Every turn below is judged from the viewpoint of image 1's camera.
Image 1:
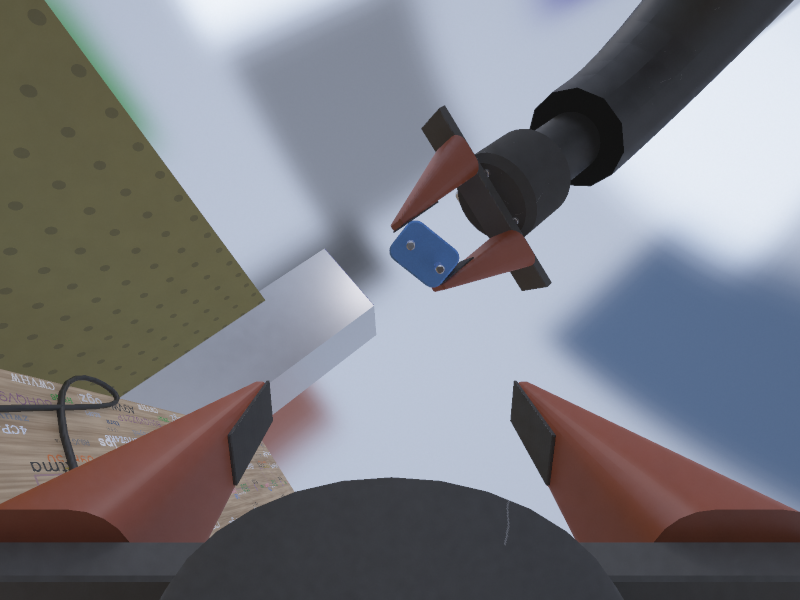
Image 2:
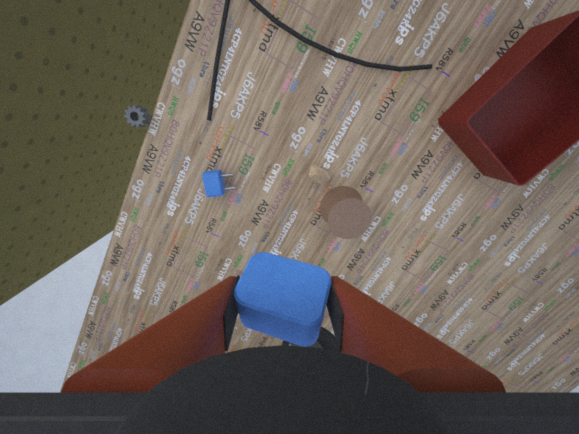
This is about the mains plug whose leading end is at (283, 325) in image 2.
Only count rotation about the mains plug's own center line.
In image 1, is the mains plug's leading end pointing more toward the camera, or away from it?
toward

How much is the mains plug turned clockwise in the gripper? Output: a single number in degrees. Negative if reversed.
-18

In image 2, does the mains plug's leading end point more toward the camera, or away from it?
away
